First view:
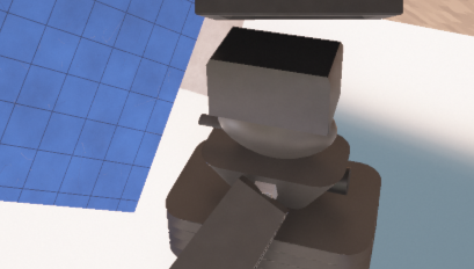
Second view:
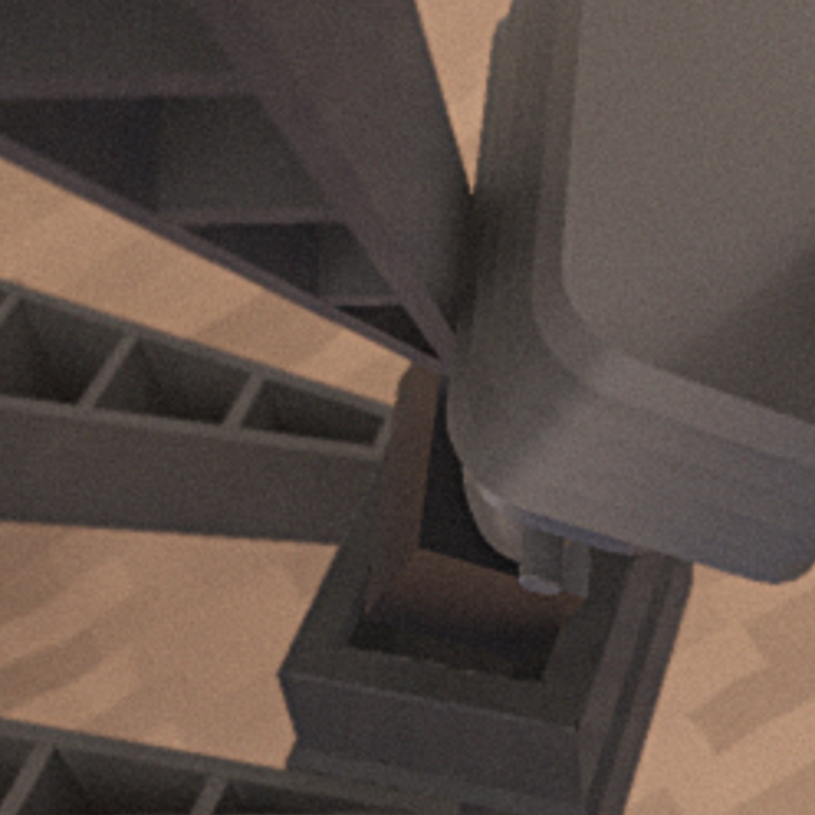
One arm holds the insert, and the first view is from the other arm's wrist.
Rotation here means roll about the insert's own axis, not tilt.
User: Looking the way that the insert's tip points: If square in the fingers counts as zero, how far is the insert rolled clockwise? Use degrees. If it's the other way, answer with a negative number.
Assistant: 2
